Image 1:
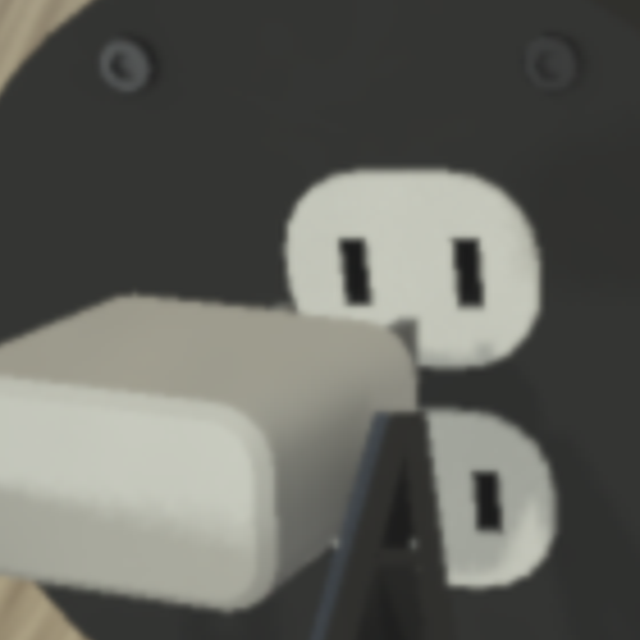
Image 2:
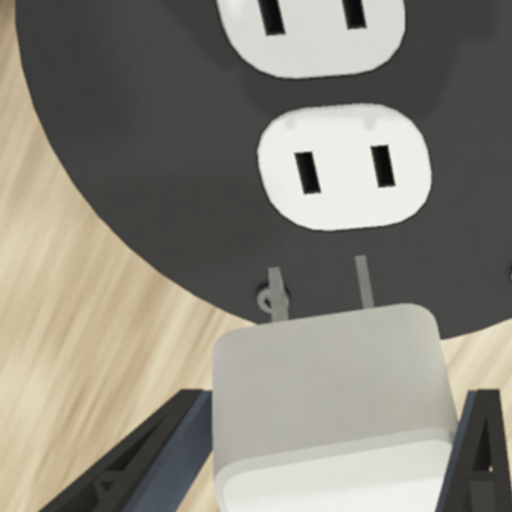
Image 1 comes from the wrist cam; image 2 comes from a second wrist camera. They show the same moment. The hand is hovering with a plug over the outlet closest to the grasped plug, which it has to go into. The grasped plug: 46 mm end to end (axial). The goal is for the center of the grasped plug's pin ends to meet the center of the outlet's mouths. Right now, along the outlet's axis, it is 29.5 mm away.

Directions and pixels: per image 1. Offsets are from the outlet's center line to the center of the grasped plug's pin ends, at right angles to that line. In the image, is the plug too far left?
No
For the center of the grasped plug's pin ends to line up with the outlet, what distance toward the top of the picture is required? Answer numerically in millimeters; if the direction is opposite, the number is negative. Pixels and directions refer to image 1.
-4
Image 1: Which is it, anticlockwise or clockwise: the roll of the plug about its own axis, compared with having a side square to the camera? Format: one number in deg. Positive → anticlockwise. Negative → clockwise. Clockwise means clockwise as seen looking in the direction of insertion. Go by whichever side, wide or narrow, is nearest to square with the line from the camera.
-32
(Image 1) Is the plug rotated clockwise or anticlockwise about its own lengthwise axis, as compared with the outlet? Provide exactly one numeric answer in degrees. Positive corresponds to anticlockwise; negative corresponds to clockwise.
-2
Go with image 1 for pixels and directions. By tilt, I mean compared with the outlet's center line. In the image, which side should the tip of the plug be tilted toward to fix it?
Left
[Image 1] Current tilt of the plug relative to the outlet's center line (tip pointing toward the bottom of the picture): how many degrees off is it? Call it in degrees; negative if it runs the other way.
7
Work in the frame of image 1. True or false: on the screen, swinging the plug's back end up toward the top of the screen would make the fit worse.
True
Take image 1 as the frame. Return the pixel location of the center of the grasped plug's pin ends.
(349, 342)
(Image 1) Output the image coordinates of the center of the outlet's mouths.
(411, 272)
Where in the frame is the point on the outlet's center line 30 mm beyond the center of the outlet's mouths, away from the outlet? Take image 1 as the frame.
(331, 378)
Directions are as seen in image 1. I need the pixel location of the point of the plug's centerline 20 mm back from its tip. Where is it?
(248, 399)
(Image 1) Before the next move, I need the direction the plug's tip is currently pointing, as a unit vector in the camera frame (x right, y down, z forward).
[0.27, -0.28, 0.92]
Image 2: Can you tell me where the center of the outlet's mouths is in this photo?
(345, 169)
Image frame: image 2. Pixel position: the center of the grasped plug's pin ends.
(320, 276)
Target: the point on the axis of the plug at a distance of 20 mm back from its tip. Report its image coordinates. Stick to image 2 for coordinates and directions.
(330, 361)
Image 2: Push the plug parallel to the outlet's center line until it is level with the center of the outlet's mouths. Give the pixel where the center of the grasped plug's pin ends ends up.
(337, 190)
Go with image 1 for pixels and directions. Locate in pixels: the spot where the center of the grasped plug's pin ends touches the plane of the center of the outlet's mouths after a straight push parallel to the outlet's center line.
(427, 241)
